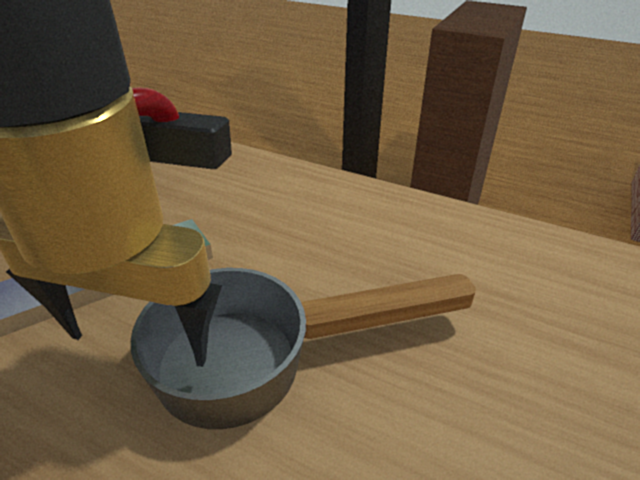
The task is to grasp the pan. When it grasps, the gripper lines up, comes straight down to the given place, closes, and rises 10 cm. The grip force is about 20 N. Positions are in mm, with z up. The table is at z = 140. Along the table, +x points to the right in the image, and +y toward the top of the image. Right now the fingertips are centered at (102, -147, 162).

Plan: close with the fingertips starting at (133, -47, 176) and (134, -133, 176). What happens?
It swings in the fingers, since they grip too far from its center of mass.
